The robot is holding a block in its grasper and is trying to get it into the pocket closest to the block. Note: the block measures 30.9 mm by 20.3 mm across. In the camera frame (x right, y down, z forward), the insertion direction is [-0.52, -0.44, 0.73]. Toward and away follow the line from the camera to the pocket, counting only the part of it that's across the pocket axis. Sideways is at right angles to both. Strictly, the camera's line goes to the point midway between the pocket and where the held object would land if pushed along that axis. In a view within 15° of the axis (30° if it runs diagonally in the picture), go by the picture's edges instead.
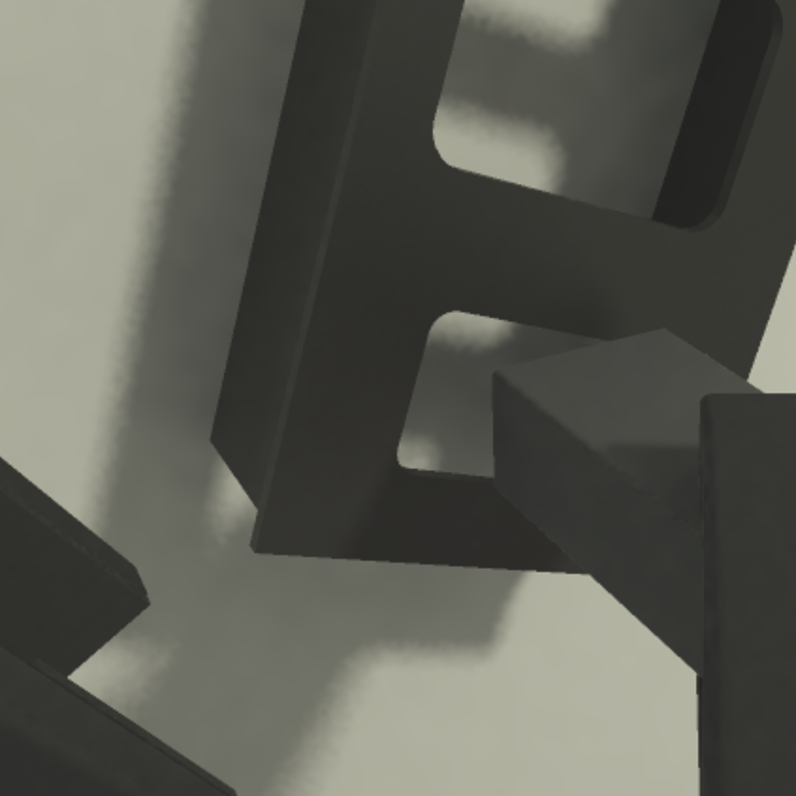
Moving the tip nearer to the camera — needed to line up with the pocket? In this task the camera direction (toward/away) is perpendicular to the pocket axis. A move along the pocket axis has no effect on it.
Yes
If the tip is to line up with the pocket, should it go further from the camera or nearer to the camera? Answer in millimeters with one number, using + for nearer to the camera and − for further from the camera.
+3
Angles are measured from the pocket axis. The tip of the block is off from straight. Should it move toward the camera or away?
away
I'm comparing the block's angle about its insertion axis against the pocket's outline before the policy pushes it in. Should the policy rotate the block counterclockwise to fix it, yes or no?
No.
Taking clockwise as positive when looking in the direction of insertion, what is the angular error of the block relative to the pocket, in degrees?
-20°
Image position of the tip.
[581, 407]
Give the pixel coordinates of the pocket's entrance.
[520, 407]
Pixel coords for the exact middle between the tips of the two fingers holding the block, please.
[787, 554]
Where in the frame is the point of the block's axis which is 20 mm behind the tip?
[656, 465]
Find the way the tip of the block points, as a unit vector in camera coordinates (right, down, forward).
[-0.58, -0.48, 0.66]
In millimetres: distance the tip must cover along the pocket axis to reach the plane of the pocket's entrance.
9 mm
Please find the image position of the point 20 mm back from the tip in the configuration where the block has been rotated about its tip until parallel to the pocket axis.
[647, 458]
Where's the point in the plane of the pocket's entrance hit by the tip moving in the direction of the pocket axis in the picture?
[554, 387]
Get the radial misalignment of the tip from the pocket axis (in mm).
6
